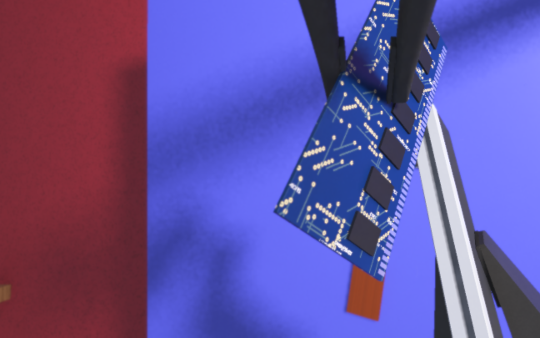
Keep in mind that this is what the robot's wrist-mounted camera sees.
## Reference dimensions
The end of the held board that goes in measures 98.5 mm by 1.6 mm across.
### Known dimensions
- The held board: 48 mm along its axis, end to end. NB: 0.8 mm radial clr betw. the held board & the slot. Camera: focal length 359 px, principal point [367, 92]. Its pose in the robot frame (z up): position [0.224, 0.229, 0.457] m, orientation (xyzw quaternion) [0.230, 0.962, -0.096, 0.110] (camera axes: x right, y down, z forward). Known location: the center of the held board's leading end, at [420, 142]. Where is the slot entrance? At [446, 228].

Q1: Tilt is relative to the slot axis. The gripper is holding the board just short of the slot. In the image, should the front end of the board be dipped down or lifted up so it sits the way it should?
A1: up
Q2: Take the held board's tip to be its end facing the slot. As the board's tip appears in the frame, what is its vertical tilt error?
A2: Tip tilted down
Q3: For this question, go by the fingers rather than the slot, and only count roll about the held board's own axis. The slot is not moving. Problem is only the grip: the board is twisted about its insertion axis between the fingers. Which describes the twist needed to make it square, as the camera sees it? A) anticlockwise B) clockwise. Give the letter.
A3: A
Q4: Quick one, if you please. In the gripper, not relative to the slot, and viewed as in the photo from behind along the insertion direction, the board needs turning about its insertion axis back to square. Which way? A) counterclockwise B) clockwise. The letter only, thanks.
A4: A
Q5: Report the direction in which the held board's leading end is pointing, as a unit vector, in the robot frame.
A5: [-0.05, 0.62, -0.78]
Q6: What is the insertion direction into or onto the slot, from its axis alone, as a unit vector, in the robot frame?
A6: [0.00, 0.39, -0.92]
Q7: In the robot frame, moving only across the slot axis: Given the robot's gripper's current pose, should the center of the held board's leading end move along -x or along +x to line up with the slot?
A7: +x
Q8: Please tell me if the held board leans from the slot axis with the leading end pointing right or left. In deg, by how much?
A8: right, 8 degrees
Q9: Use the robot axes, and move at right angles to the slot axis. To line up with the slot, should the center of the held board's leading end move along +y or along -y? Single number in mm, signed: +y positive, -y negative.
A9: 25
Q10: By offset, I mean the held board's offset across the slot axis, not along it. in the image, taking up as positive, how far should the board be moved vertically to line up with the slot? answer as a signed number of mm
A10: -28 mm
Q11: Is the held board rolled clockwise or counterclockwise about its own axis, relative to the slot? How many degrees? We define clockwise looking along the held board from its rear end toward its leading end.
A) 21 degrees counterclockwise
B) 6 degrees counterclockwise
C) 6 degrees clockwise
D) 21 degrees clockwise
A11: D
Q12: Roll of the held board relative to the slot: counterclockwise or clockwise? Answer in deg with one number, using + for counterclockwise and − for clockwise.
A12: -21
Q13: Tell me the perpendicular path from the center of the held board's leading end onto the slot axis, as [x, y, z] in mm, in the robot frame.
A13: [6.6, 24.9, 10.5]
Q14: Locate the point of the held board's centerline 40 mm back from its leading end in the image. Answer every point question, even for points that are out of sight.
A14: [365, 71]
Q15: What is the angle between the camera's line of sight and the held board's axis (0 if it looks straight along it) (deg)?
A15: 43 degrees
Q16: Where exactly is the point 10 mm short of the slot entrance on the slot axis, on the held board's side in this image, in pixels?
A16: [440, 224]
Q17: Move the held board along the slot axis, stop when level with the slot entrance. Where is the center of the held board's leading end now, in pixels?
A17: [433, 159]
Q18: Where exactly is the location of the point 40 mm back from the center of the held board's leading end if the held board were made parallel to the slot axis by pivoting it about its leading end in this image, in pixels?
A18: [380, 92]
